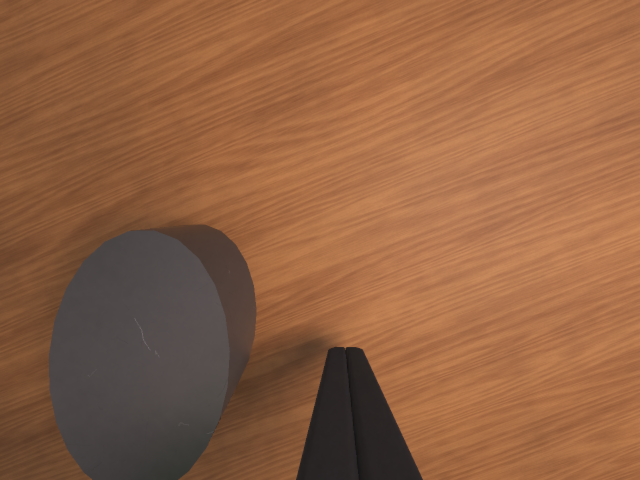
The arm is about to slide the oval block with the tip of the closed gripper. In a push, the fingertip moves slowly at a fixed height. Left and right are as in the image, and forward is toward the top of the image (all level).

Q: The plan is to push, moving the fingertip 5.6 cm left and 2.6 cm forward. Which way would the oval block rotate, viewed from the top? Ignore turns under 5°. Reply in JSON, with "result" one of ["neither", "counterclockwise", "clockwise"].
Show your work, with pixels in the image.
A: The push goes from (345, 353) to (216, 296).
In the image, it goes mostly left.
The center of mass is at (169, 344). Projected to the push's height, it's at (174, 339).
The push's line passes above the center of mass.
Pushing left, above the center of mass, turns it counterclockwise.
Answer: {"result": "counterclockwise"}

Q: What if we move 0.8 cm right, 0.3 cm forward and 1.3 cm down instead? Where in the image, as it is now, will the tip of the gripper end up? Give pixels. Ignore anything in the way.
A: (360, 333)

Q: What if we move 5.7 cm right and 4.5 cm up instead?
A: (572, 444)
